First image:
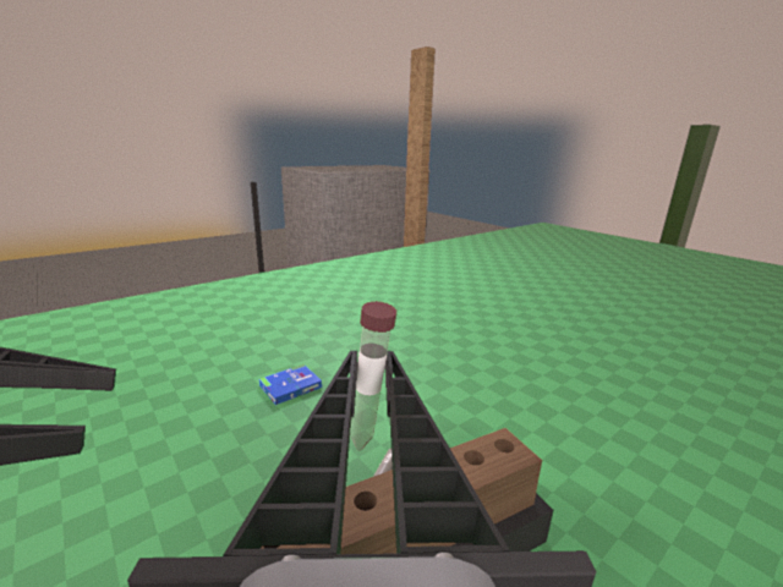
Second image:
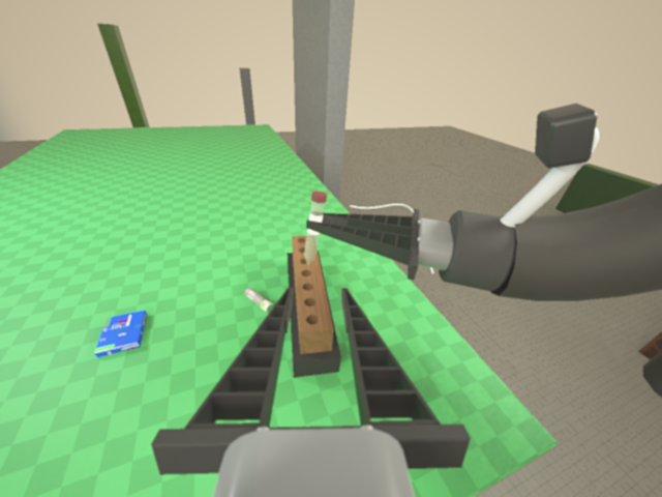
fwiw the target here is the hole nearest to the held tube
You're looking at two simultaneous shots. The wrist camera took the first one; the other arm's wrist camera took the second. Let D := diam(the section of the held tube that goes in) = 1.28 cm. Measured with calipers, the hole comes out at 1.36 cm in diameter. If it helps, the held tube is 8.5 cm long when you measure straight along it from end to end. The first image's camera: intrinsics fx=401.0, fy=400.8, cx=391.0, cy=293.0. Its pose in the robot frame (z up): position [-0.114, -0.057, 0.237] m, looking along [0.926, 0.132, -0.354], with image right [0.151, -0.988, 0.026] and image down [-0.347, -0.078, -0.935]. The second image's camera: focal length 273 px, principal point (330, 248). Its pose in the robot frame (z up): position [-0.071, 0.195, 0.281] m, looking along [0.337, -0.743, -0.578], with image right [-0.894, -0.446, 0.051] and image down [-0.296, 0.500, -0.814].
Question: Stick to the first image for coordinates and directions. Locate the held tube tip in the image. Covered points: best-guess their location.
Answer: (359, 448)
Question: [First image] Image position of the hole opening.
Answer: (365, 500)
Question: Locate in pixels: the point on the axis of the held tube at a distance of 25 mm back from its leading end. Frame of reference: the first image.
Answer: (364, 413)
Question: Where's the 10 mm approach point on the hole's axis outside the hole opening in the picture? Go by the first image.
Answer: (365, 487)
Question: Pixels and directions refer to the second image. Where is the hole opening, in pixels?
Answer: (308, 286)
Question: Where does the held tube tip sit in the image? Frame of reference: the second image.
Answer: (308, 264)
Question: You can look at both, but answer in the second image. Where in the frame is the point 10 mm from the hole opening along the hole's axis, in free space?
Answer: (308, 280)
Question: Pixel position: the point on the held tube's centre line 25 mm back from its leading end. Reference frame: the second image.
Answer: (311, 245)
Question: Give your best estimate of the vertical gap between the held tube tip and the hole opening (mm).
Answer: 39.3
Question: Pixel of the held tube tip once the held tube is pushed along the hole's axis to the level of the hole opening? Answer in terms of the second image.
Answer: (308, 288)
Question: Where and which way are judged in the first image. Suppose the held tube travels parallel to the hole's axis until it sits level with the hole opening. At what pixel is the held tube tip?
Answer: (359, 503)
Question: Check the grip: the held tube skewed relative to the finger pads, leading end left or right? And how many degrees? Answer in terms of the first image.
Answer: 6° left
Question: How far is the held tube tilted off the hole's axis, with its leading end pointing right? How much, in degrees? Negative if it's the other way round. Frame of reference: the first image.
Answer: -6
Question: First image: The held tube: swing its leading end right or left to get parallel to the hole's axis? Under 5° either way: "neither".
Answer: right
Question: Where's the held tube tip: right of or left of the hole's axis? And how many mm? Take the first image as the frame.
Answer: 3.5 mm left
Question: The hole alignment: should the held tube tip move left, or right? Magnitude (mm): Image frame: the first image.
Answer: 3.5 mm right
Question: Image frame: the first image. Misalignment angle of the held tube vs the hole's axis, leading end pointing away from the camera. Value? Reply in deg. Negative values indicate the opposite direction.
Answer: 5
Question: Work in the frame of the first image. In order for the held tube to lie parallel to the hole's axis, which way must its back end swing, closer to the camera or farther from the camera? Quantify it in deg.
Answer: 5° farther
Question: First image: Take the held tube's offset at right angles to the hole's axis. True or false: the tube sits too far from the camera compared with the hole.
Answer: False
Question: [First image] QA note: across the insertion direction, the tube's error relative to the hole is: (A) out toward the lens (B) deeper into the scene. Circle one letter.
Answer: A
